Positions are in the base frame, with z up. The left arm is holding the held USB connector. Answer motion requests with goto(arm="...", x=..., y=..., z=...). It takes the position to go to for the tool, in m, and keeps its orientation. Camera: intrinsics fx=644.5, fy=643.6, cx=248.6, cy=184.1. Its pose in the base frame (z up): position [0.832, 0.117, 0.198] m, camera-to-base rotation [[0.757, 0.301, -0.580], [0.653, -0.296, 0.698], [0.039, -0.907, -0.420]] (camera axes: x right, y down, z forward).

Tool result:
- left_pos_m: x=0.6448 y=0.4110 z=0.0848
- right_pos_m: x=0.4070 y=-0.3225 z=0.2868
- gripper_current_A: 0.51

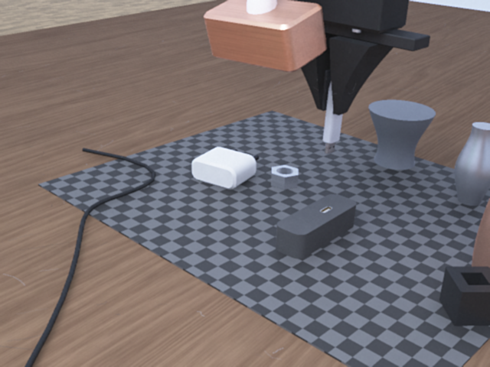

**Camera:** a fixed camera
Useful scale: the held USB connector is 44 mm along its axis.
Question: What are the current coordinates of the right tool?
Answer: x=0.4070 y=-0.3225 z=0.2868

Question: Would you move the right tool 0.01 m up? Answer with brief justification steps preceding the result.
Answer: Now at x=0.4070 y=-0.3225 z=0.2868
Move by x=0.0000 y=0.0000 z=0.0100
x: 0.4070 + 0.0000 = 0.4070
y: -0.3225 + 0.0000 = -0.3225
z: 0.2868 + 0.0100 = 0.2968
=> goto(arm="right", x=0.4070, y=-0.3225, z=0.2968)
